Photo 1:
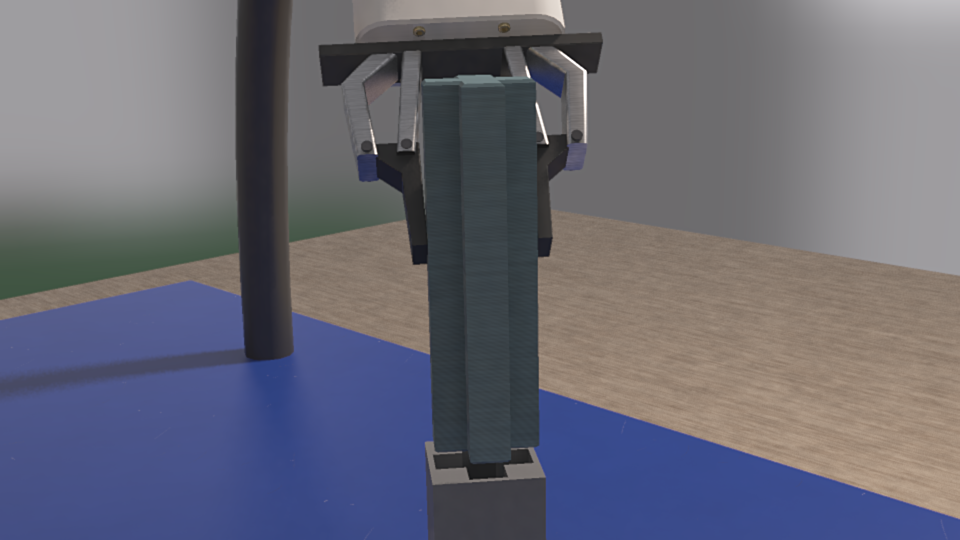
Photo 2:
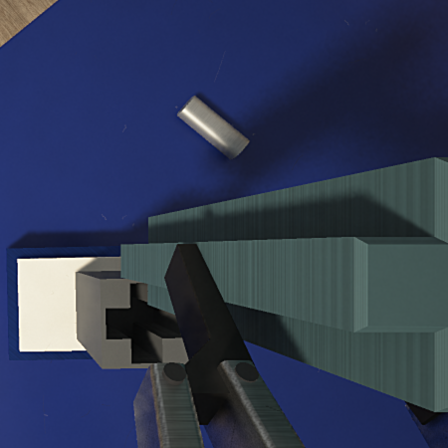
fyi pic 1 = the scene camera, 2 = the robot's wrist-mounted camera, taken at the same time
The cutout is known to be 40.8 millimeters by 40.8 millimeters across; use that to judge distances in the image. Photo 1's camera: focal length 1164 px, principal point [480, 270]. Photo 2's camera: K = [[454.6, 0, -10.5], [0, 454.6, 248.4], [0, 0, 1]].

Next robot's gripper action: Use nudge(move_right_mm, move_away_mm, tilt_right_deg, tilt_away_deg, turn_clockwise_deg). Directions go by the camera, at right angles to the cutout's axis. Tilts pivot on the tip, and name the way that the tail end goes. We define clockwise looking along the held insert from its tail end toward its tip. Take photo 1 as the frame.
nudge(-1.2, 32.0, 0, 0, -1)

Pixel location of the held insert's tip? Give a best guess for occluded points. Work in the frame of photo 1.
[485, 443]

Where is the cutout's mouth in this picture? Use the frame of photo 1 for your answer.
[482, 458]

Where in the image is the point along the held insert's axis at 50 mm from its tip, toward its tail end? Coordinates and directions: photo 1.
[482, 319]

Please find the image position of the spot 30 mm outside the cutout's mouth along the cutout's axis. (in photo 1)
[481, 390]

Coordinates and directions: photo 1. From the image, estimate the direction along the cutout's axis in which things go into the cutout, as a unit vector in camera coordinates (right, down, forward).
[0.02, 0.97, 0.24]

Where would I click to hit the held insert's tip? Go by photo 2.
[163, 260]

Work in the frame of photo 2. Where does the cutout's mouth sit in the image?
[146, 323]

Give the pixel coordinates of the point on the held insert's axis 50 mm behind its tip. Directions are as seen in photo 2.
[215, 264]

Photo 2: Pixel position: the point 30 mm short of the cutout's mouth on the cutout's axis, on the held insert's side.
[168, 334]

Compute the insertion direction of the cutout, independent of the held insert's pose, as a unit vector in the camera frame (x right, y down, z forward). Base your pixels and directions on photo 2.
[0.02, 0.00, 1.00]

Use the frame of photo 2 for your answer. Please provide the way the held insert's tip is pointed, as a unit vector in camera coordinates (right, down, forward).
[0.02, 0.00, 1.00]

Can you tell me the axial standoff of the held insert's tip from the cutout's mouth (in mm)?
19.8 mm

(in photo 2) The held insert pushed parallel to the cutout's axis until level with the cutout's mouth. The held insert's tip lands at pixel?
[149, 259]

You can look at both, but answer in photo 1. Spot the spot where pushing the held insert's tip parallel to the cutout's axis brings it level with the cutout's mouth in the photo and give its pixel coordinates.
[486, 491]
